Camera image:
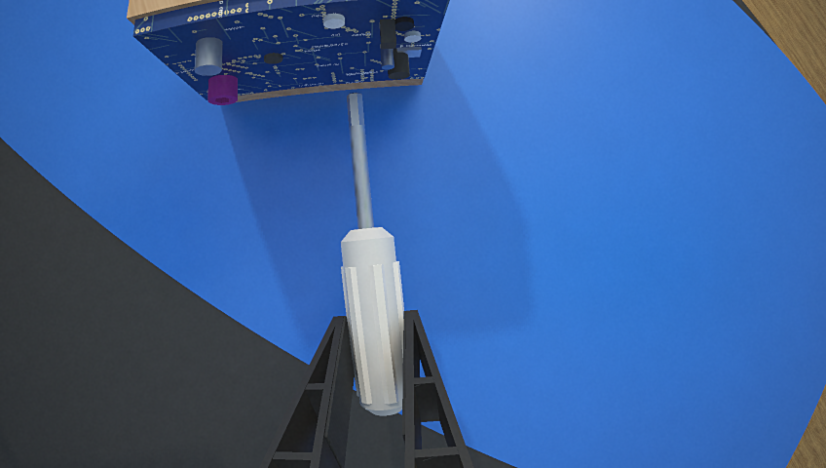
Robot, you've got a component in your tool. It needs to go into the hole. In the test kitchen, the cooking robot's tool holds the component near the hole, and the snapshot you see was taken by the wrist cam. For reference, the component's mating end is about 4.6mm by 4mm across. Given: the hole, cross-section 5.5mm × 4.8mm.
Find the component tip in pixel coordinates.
(354, 94)
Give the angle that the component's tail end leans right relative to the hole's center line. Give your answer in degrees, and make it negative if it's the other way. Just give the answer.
1
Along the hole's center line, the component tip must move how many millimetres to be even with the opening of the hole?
3.2 mm
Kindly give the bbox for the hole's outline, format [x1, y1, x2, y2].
[214, 97, 230, 103]
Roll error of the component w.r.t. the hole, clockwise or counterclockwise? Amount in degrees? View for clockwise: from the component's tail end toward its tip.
Can't tell exactly from this view: probably between 3 degrees counterclockwise and 33 degrees counterclockwise. I'd look again from closer, or from another side.
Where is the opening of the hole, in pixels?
(222, 100)
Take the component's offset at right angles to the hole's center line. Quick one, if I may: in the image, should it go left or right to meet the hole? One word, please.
left
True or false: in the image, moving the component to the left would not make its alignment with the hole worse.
True
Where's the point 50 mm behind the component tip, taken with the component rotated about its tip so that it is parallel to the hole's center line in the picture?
(367, 266)
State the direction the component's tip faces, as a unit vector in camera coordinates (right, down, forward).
[-0.10, -0.99, 0.01]
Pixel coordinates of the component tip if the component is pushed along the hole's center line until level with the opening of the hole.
(353, 84)
